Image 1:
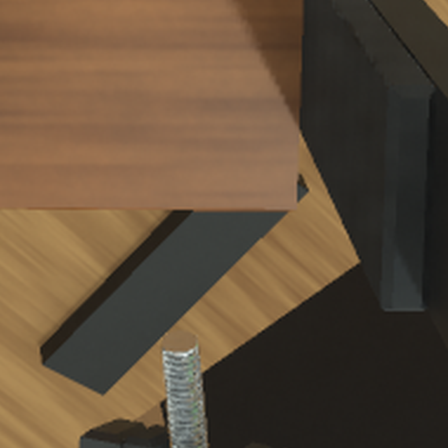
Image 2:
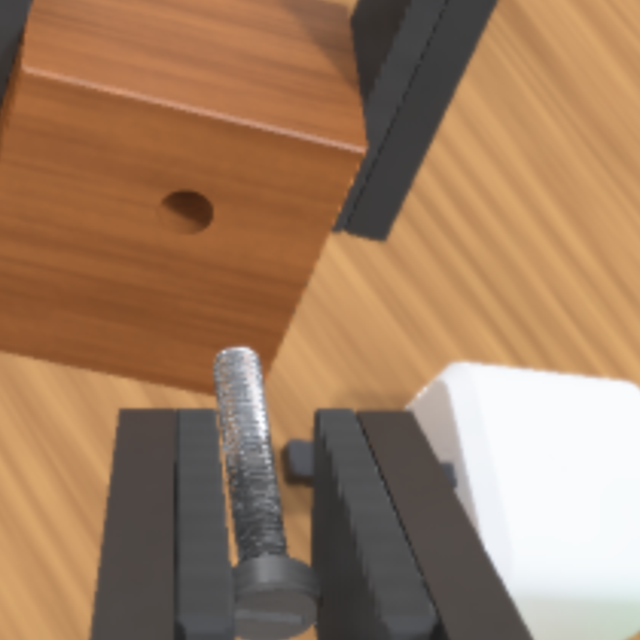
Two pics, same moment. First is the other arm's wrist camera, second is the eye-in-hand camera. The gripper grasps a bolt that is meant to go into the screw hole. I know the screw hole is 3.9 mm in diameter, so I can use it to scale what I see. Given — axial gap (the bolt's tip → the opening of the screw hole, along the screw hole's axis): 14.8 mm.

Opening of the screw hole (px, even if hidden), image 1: x=141, y=156
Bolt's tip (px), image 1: x=179, y=341
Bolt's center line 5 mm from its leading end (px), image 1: x=184, y=398
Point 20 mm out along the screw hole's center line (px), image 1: x=138, y=397
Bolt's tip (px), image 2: x=235, y=362
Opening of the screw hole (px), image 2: x=185, y=212
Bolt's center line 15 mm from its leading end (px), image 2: x=263, y=558
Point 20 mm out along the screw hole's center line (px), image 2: x=185, y=418
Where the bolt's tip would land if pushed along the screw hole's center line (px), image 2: x=230, y=215
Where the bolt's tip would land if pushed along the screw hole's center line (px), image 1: x=182, y=160
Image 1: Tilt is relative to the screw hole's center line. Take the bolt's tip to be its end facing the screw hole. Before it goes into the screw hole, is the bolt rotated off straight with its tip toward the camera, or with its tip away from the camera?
It's rotated with its tip toward the camera.
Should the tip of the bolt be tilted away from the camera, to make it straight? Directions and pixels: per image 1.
Yes
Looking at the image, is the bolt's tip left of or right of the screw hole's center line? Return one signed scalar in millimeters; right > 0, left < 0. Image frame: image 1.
3.1
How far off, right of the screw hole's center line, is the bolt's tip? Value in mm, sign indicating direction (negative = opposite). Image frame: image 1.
3.1
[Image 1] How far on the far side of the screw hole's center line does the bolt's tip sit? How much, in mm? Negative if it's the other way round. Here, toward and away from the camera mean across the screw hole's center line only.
-0.4
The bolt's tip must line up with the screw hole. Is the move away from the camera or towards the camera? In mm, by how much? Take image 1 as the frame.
Away, 0.4 mm
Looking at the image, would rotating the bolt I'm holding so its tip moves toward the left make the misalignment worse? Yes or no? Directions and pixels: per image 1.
Yes
